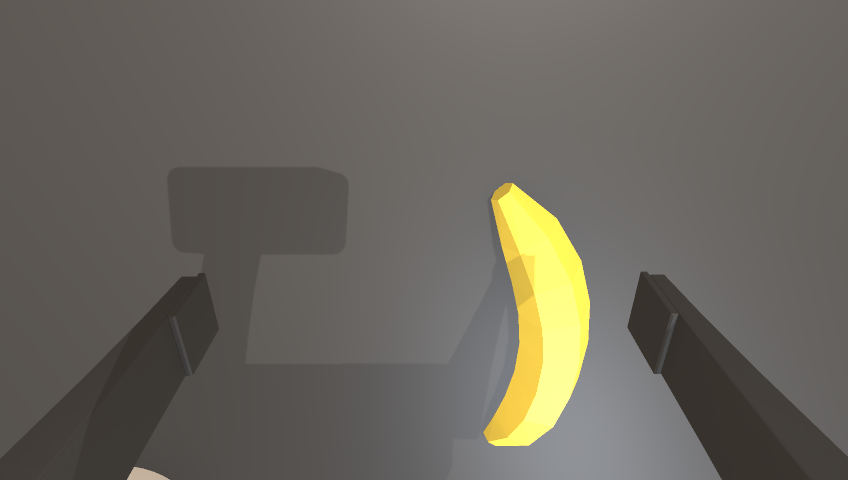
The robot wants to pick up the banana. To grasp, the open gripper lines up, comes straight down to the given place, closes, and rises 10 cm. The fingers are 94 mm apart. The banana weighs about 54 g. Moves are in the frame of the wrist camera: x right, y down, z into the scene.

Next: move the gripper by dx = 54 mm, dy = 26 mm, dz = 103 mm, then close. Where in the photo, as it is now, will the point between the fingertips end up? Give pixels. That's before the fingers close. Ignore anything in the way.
(549, 332)

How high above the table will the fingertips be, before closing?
7 mm

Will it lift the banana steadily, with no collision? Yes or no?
Yes
